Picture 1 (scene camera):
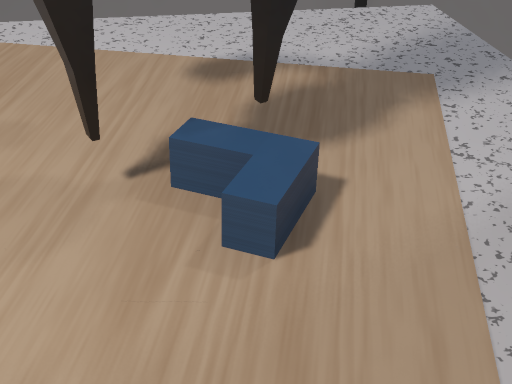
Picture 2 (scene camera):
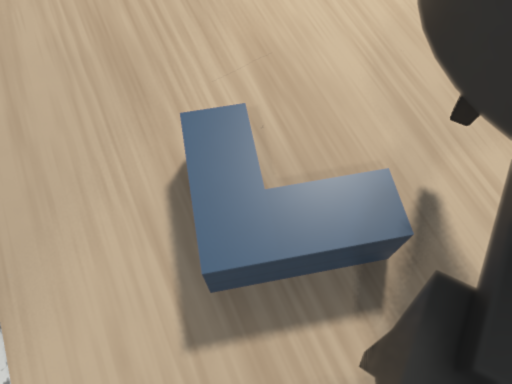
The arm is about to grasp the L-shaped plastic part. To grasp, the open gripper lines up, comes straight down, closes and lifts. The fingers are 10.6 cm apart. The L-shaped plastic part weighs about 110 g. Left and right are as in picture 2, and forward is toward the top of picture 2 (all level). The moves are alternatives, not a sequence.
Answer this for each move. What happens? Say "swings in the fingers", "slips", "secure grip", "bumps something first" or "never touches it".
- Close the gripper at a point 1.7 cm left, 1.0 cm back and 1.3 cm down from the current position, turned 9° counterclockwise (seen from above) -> secure grip
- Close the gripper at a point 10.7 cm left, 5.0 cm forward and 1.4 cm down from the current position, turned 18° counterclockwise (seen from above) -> never touches it
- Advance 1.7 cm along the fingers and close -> slips
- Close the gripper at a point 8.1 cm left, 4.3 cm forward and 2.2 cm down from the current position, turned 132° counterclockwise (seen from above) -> secure grip
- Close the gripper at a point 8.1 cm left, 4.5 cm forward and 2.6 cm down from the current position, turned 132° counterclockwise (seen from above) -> secure grip
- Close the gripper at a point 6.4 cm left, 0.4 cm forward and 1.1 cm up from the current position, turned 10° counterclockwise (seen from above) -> never touches it
